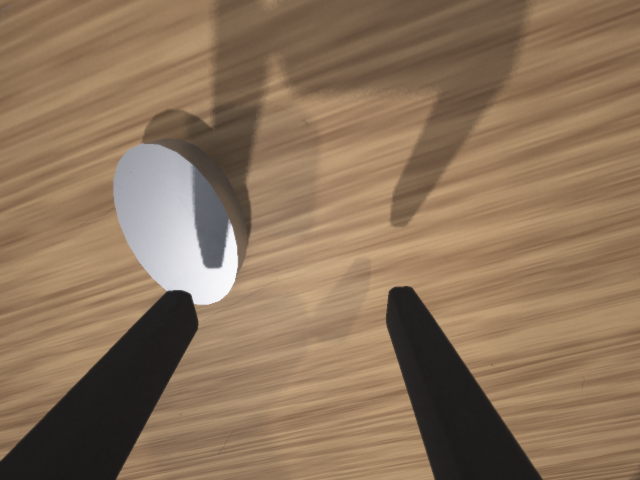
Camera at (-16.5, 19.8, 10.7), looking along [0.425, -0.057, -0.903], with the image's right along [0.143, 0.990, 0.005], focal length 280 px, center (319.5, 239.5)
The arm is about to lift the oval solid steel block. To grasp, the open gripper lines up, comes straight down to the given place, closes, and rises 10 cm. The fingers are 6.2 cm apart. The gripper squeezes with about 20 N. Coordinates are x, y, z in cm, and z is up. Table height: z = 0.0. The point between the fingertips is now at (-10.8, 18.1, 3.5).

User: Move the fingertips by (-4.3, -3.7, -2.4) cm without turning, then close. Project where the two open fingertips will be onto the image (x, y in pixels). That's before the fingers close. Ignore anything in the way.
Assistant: (78, 176) and (257, 173)

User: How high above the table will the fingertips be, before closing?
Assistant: 1.1 cm

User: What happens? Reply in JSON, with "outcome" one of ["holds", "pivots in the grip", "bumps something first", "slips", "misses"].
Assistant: {"outcome": "holds"}

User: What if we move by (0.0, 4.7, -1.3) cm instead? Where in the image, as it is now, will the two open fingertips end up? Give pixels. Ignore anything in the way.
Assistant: (337, 269) and (511, 266)

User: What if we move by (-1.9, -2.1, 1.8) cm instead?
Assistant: (57, 306) and (314, 301)

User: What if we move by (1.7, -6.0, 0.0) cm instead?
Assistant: (51, 365) and (222, 362)

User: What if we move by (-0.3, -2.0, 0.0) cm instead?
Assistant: (132, 309) and (324, 306)

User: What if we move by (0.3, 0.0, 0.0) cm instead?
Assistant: (198, 317) and (387, 314)

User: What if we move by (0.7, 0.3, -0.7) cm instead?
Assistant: (218, 309) and (393, 306)
